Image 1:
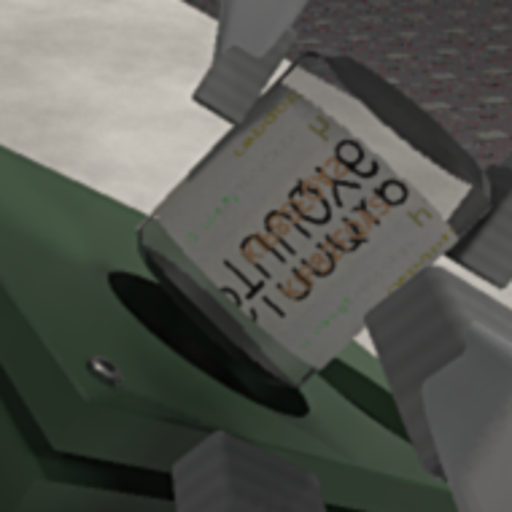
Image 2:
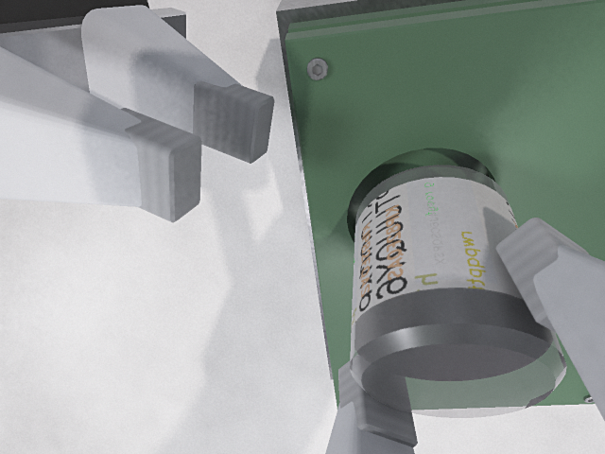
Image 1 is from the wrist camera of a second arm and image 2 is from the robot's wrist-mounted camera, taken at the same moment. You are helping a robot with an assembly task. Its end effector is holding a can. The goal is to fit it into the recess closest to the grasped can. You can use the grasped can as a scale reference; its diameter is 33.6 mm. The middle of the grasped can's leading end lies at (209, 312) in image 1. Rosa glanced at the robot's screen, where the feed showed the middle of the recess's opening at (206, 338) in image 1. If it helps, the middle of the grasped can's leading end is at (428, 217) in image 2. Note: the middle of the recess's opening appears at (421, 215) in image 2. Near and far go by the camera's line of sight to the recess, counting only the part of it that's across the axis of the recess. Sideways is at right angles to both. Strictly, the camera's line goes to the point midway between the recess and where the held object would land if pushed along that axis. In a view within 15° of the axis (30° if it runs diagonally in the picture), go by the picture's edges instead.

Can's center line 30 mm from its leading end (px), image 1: (354, 166)
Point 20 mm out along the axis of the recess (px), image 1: (281, 230)
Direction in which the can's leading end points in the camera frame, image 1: [-0.66, 0.72, 0.20]
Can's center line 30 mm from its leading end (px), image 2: (444, 335)
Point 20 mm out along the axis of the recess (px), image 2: (441, 273)
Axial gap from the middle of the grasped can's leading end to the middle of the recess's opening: 3.7 mm
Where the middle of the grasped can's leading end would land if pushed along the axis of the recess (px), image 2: (424, 208)
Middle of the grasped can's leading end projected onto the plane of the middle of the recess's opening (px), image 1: (195, 332)
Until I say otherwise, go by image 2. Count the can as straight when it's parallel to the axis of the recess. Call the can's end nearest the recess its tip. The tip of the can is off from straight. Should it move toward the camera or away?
away
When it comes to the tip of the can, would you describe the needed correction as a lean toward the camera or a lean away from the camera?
Away
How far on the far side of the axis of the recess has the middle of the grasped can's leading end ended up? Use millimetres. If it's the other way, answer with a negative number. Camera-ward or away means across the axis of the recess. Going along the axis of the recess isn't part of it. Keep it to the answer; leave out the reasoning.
-1.7
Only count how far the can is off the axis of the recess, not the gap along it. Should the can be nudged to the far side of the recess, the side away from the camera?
Yes
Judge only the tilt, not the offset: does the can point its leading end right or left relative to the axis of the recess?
Right
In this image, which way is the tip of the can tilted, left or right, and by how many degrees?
Right, 9 degrees
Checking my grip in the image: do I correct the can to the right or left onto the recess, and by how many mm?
Left, 1.4 mm
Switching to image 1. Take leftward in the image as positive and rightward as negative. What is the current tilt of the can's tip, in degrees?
10°
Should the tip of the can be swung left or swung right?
It should be swung right.
